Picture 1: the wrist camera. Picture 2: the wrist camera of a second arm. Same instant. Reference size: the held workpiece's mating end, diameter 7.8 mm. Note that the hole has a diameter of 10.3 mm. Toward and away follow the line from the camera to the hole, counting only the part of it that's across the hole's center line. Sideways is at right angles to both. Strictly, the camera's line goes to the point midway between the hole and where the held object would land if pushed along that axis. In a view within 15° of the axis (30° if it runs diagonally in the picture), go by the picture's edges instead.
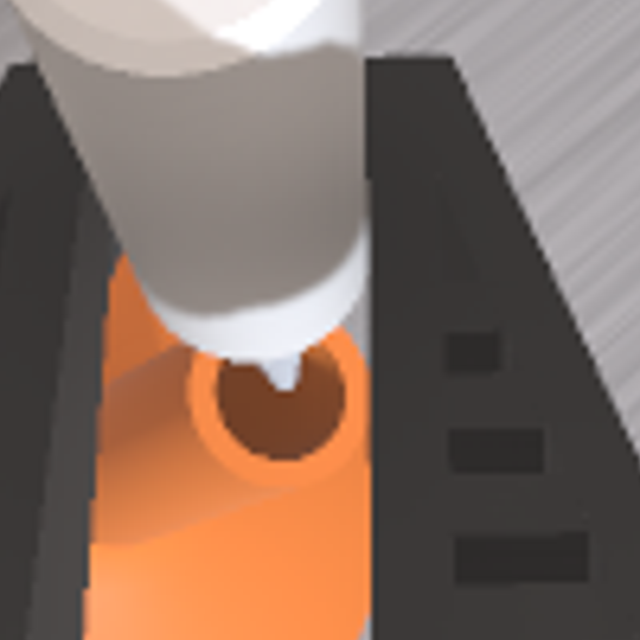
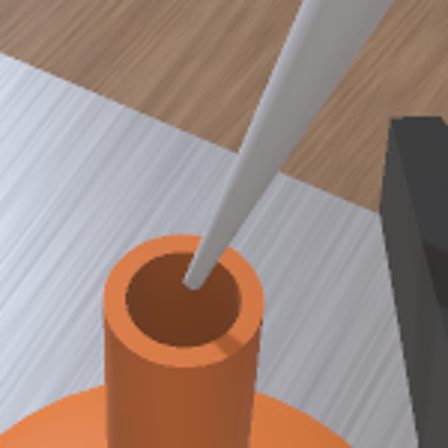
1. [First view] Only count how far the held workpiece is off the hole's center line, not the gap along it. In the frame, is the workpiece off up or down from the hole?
up
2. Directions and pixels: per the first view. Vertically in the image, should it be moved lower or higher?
Lower
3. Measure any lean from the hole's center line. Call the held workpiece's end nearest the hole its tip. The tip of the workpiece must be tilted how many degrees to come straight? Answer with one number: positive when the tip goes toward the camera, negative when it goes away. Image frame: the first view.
+18°
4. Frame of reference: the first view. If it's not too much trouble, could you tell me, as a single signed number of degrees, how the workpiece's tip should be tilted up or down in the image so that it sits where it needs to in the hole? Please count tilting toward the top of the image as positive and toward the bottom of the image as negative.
+9°
